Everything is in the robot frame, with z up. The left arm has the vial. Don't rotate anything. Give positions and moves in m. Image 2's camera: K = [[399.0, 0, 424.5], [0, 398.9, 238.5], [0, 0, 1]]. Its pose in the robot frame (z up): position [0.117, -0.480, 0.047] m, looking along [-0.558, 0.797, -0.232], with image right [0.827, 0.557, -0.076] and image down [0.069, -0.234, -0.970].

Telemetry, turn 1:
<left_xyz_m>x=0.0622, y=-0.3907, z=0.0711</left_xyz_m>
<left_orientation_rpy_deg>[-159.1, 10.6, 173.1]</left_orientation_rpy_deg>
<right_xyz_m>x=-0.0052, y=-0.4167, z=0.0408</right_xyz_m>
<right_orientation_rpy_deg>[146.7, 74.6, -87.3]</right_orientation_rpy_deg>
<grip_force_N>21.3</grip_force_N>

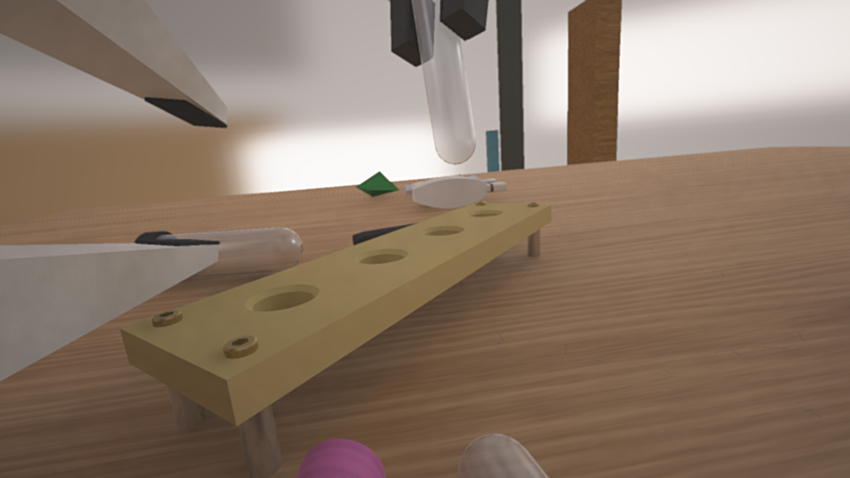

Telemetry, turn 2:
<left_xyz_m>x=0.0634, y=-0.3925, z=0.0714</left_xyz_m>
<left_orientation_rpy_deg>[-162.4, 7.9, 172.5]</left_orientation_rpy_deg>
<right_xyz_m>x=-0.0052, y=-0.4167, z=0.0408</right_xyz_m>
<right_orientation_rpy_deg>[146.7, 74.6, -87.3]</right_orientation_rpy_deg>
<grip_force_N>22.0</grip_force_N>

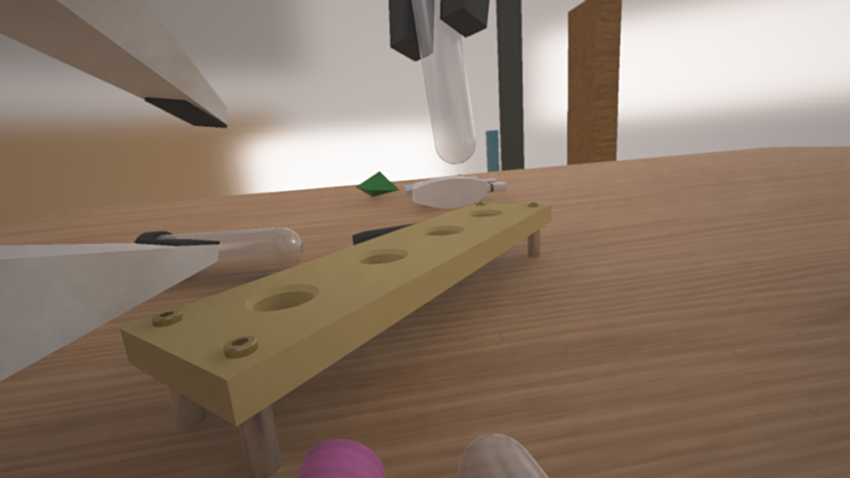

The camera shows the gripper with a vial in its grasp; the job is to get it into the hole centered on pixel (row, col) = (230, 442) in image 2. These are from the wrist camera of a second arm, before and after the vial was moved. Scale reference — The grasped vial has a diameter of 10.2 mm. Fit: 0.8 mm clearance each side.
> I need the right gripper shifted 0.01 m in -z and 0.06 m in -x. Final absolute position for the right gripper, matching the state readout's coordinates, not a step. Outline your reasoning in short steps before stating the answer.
Now at x=-0.0052, y=-0.4167, z=0.0408
Move by x=-0.0600, y=0.0000, z=-0.0100
x: -0.0052 - 0.0600 = -0.0652
y: -0.4167 + 0.0000 = -0.4167
z: 0.0408 - 0.0100 = 0.0308
Answer: x=-0.0652, y=-0.4167, z=0.0308
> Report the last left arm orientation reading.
[-162.4, 7.9, 172.5]
